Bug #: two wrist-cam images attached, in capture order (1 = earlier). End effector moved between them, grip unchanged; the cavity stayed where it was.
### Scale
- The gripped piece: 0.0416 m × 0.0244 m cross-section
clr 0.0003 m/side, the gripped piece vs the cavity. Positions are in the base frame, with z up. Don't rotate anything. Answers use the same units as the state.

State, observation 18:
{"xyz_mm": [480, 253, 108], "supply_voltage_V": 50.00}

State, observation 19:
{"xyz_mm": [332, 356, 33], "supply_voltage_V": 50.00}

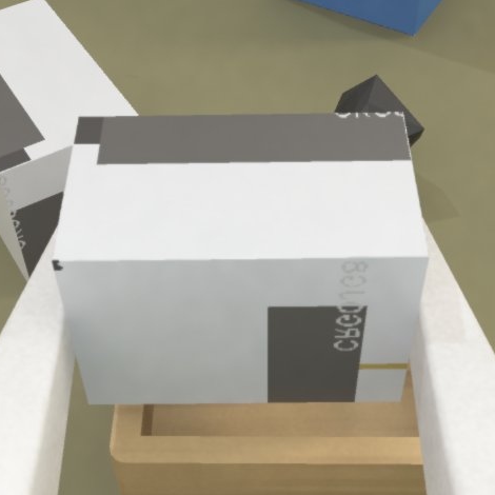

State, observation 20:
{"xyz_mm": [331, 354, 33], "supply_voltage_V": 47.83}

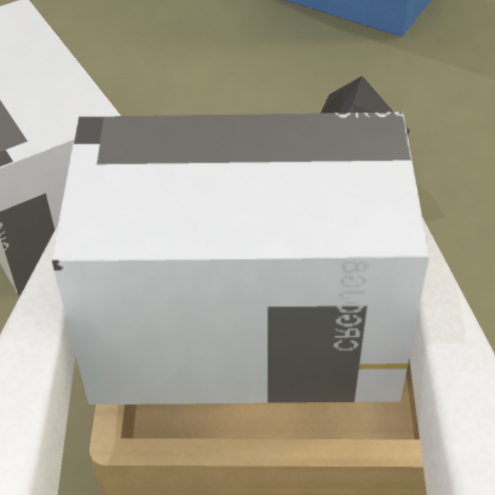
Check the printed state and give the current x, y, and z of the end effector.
[331, 354, 33]
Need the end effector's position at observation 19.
[332, 356, 33]
